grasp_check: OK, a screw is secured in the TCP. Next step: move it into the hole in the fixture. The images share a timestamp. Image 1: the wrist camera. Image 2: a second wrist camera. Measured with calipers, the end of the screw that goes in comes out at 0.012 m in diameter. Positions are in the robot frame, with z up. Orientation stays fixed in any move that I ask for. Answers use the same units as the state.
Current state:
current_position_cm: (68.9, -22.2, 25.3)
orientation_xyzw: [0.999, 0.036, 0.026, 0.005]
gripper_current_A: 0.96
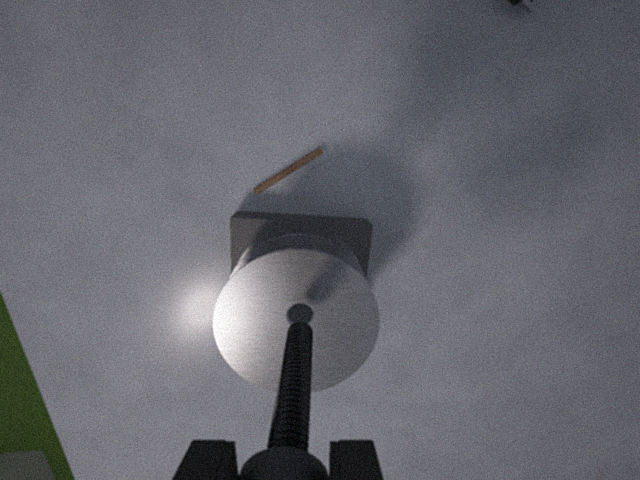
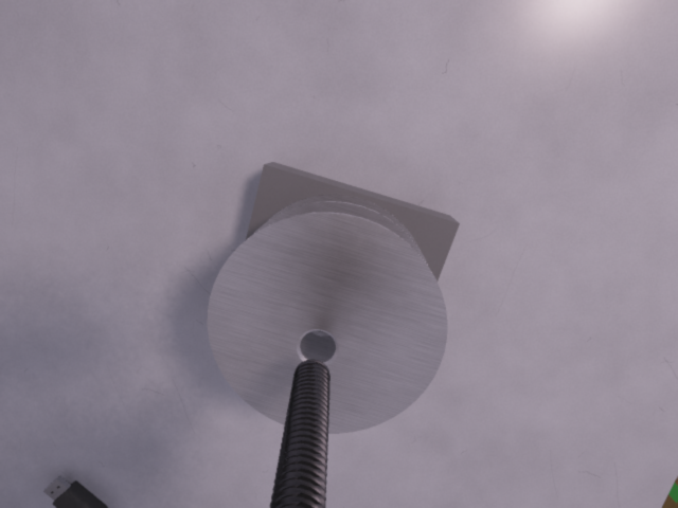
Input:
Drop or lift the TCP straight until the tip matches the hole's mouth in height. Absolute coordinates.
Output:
(68.9, -22.2, 23.8)

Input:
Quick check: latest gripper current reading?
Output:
0.96 A
